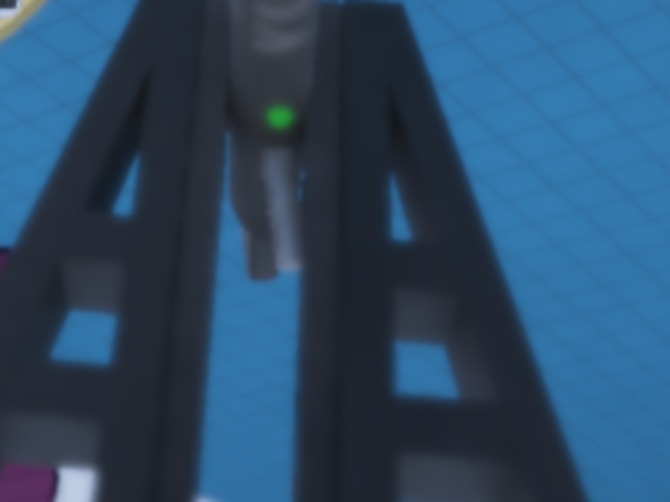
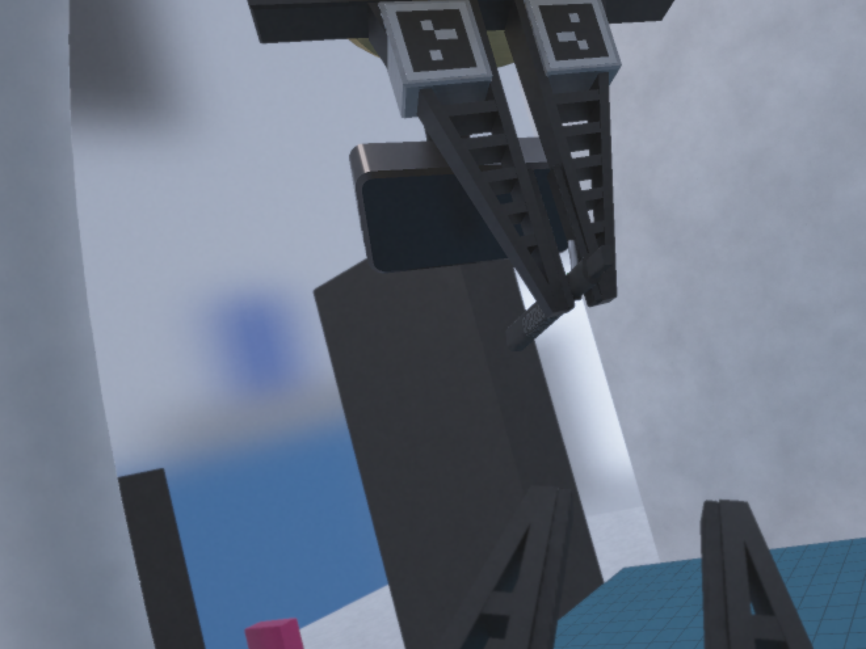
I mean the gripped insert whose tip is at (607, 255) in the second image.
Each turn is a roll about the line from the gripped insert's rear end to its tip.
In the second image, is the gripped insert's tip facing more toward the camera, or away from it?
Toward
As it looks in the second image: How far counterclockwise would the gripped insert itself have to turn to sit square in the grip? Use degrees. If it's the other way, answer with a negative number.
11
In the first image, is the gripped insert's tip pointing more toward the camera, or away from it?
Away
